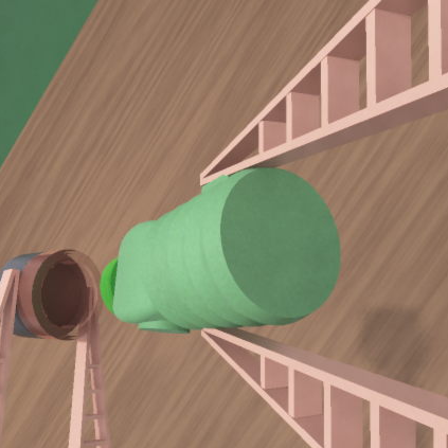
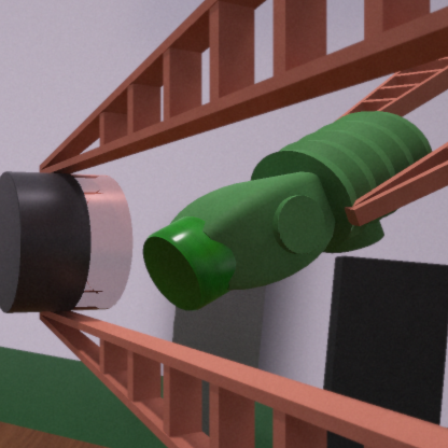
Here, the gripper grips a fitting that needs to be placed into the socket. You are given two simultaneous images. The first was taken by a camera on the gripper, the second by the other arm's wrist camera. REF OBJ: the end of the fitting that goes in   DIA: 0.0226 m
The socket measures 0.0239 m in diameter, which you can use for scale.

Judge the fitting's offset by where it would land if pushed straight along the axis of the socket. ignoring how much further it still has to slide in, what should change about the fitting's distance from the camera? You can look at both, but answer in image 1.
make it closer

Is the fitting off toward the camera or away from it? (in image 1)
away

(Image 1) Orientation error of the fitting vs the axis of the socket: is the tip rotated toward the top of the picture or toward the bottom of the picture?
Down

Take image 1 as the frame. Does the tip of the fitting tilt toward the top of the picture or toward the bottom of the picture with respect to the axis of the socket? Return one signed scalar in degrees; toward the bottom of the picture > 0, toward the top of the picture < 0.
6

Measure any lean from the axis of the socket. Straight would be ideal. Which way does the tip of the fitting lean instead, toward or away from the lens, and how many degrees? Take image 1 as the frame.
Away from the lens, 25°

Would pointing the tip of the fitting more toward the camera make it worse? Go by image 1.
No

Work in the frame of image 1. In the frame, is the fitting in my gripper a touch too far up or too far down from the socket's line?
up

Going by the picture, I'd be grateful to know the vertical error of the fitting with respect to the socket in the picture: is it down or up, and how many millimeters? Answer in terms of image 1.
Up, 2 mm
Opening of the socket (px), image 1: (70,294)
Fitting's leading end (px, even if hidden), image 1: (131,287)
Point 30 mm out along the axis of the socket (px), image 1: (132,293)
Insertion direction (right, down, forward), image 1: [-0.79, 0.08, 0.61]
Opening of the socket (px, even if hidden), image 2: (100,242)
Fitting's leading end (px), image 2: (169,273)
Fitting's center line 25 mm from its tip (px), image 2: (242,233)
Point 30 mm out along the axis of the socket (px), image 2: (208,242)
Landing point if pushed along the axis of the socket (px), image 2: (94,275)
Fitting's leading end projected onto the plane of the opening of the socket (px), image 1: (89,288)

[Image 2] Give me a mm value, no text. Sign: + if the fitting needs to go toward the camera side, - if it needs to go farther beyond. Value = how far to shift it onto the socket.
4
